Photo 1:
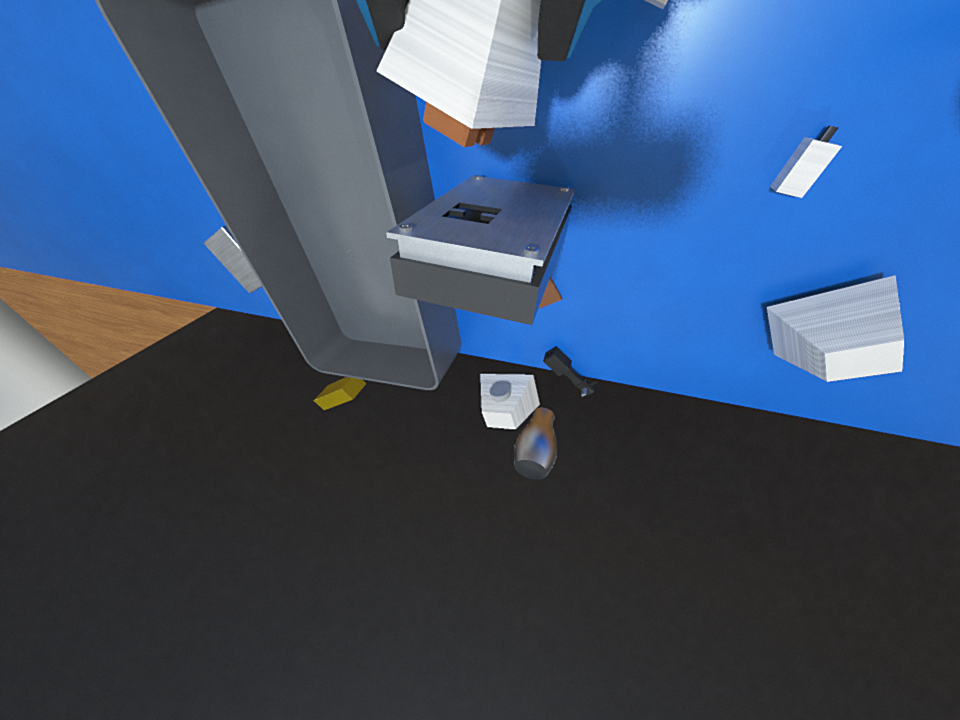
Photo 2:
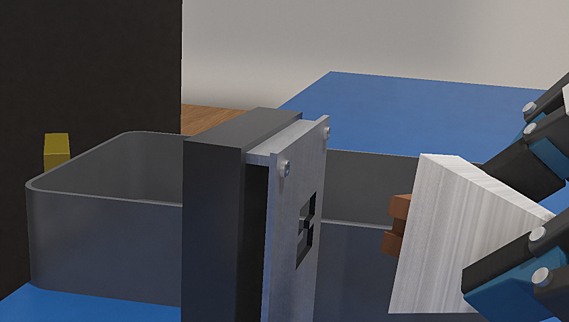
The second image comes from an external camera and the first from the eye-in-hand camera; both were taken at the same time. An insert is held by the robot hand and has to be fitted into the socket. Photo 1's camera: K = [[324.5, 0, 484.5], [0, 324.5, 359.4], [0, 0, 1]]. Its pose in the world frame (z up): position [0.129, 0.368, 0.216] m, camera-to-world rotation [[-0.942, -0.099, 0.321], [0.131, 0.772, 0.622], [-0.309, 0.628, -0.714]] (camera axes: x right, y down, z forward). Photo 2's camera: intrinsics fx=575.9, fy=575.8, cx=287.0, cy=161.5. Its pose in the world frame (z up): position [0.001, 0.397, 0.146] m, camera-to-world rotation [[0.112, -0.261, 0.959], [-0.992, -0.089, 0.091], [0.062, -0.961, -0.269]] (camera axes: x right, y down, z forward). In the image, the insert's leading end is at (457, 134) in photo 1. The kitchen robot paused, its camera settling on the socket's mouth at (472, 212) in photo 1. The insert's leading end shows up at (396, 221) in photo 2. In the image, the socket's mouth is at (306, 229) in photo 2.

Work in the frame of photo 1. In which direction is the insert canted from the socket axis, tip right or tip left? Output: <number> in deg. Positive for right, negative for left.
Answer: -16.9

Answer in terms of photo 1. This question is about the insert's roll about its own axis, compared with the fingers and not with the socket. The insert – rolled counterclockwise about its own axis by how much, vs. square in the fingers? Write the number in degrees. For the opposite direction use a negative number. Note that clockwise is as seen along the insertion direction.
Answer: -31.1

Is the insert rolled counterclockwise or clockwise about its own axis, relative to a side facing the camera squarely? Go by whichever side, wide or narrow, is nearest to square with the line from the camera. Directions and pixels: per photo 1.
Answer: Clockwise

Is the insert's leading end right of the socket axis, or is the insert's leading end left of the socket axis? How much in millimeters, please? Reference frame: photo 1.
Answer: 6.5 mm left

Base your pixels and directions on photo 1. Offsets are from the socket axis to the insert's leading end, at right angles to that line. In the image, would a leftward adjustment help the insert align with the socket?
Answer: No

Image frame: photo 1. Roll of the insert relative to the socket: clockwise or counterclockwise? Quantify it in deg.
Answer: 11.6 deg clockwise

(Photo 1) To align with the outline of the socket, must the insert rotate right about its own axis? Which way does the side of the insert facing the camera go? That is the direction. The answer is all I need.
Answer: Yes

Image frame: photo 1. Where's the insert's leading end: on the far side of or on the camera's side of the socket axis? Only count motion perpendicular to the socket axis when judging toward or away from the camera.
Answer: Camera's side

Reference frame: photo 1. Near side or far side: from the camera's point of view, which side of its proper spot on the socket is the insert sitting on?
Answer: Near side

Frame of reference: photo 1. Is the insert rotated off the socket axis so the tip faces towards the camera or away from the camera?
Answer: Away

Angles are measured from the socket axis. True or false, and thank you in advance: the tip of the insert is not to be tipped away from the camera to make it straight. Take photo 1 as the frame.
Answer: True

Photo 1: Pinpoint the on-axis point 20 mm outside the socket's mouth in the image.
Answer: (473, 162)

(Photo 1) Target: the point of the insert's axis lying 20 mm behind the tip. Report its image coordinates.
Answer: (474, 68)

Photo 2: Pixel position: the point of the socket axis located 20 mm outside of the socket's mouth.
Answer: (363, 239)

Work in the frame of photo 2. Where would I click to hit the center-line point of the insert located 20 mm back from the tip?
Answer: (453, 237)

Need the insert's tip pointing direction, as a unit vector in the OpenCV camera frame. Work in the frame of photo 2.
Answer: [-0.82, -0.20, 0.54]

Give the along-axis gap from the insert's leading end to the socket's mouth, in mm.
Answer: 30.0

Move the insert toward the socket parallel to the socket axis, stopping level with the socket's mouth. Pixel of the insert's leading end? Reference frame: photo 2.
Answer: (311, 207)

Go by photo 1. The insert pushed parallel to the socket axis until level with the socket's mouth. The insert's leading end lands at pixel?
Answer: (458, 215)
